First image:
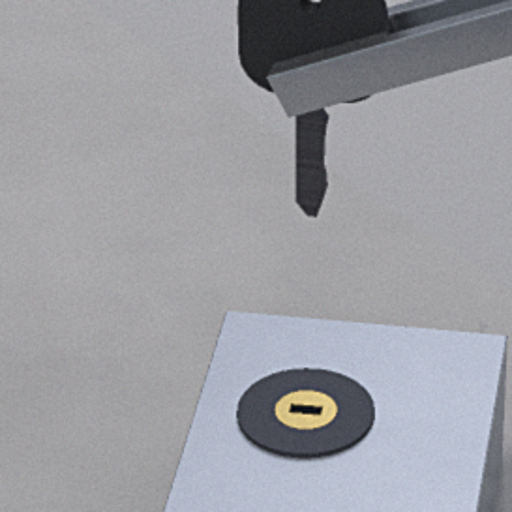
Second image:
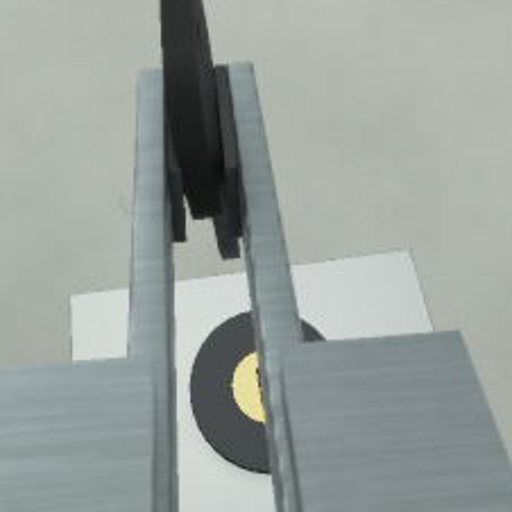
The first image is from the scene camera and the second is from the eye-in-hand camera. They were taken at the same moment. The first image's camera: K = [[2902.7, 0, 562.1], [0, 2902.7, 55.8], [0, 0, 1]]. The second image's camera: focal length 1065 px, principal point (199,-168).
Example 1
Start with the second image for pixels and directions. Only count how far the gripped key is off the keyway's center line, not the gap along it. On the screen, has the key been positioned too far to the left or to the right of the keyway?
It has been positioned too far to the left.
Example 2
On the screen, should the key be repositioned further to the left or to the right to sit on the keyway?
It should be repositioned further to the right.
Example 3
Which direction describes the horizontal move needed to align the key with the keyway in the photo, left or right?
Right
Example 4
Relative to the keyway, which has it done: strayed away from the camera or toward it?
toward
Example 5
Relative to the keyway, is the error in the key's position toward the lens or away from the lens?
Toward the lens
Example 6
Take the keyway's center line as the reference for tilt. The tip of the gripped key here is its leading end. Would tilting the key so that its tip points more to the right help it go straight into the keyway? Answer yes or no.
no
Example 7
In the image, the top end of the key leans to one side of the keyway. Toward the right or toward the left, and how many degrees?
Toward the left, 6°
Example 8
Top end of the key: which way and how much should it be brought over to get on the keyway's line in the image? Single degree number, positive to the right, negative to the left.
6°
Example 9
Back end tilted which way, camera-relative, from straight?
Toward the camera.
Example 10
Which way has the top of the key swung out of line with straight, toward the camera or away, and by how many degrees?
Toward the camera, 2°
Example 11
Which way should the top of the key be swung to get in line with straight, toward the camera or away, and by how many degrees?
Away from the camera, 2°
